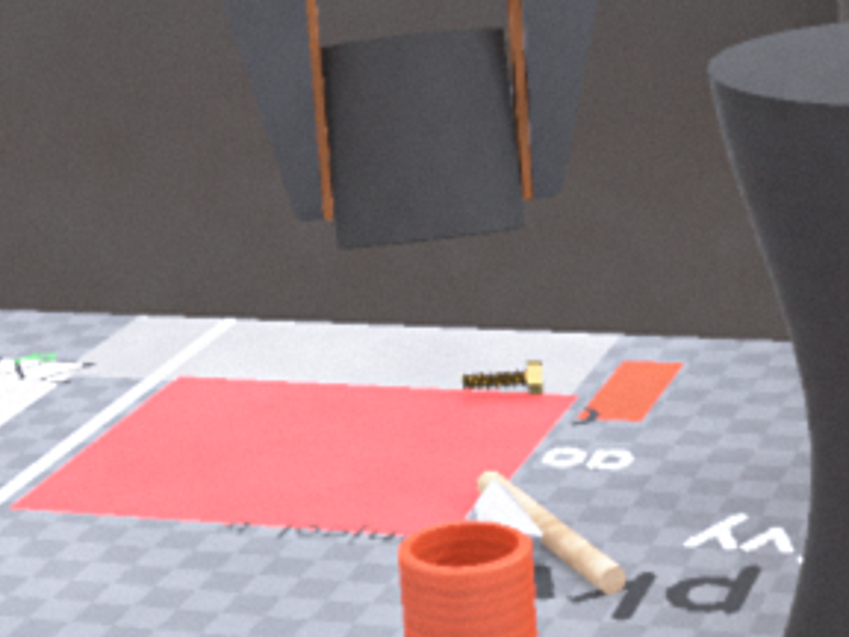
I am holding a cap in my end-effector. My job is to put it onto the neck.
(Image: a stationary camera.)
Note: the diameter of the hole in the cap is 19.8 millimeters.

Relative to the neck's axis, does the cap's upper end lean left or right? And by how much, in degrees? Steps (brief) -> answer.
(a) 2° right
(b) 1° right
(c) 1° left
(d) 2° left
Leading end at [431, 238]
20 mm back along its center line: [414, 82]
If it were straight, that would be at [420, 85]
The difference has a component of 6.5 px left
At about 7.89 px/mm, that's 6.5 / 7.89 = 0.8 mm
Its upper end leans asin(0.8 / 20) = 2° that way, so its leading end points right
=> d
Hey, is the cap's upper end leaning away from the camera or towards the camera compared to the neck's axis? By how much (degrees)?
away, 14°
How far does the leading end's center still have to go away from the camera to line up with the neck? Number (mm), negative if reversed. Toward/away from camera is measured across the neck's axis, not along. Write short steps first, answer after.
Leading end at [431, 238], neck at [464, 544]
Gap along the axis ≈ 43.9 mm
Pushed straight on, it lands at [455, 555]
Its miss has a component of 9.9 px towards the camera
Scale that way ≈ 2.92 px/mm
Offset = 9.9 / 2.92 = 3.4 mm
=> 3.4
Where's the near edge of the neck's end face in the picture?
[466, 571]
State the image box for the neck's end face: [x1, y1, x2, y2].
[397, 519, 531, 572]
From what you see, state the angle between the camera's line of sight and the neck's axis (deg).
67°
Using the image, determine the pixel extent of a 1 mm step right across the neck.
7.4
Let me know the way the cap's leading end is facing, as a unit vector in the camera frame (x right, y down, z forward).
[0.11, 0.99, 0.04]
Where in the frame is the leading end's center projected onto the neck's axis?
[441, 230]
